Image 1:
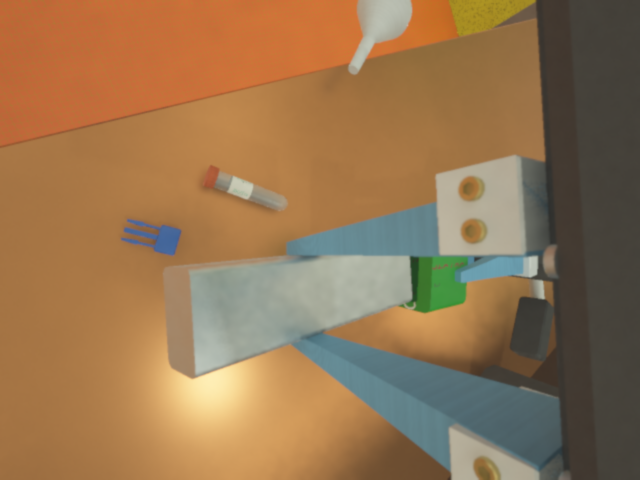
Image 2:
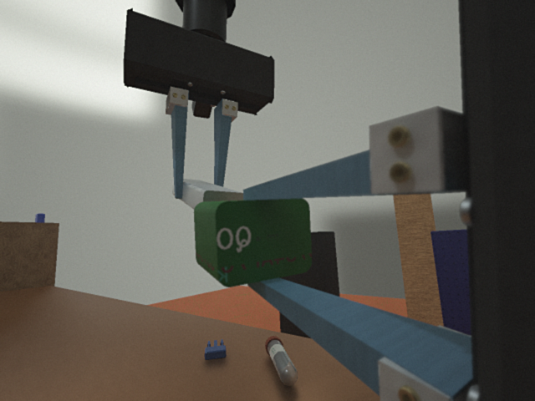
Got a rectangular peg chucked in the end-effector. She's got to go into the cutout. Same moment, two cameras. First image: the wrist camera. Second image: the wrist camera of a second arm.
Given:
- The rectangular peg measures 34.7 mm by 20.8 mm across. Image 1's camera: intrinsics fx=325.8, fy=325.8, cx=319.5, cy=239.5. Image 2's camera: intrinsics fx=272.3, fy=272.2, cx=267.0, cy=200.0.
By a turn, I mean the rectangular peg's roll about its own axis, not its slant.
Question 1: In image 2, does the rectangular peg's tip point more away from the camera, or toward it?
Toward
